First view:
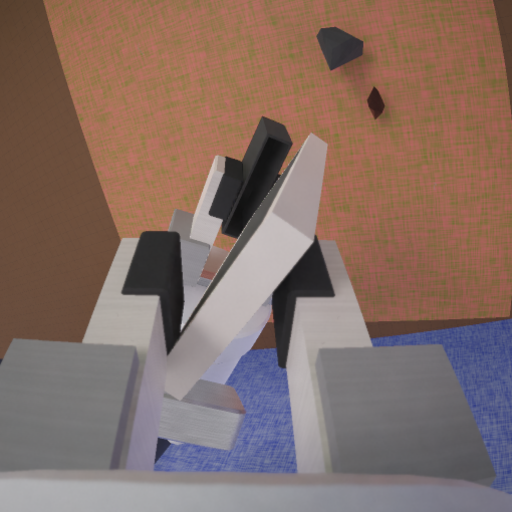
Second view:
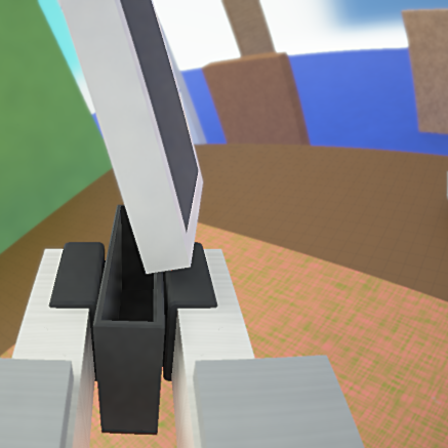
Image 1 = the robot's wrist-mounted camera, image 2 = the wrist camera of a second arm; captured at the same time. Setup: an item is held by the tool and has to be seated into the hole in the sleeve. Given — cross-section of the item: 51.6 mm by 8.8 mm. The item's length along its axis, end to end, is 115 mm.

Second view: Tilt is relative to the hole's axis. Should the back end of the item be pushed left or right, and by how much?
Right, 17°
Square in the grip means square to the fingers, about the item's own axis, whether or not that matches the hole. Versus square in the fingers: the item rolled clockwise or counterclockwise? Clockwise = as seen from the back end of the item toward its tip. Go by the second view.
clockwise
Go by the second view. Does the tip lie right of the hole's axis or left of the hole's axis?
right
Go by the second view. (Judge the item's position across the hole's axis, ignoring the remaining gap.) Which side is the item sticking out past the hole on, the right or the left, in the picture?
right
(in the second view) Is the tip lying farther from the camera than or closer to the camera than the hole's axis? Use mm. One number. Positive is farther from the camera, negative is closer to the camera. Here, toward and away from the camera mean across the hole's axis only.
10.3
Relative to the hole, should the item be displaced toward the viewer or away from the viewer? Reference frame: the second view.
Toward the viewer
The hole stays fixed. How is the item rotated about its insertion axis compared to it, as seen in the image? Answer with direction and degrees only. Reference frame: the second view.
clockwise 9 degrees
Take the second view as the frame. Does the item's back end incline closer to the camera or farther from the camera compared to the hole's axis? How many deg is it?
farther, 3°
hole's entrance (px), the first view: (255, 190)
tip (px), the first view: (286, 184)
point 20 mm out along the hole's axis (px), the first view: (258, 210)
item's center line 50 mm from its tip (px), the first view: (269, 219)
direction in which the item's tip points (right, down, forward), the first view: [0.26, -0.43, 0.87]
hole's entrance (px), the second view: (134, 249)
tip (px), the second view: (180, 218)
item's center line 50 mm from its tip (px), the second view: (122, 16)
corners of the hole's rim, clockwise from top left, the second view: (121, 205), (156, 206), (157, 321), (100, 320)
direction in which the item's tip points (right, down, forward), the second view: [0.28, 0.85, 0.45]
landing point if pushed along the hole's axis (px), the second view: (180, 231)
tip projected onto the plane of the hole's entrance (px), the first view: (285, 180)
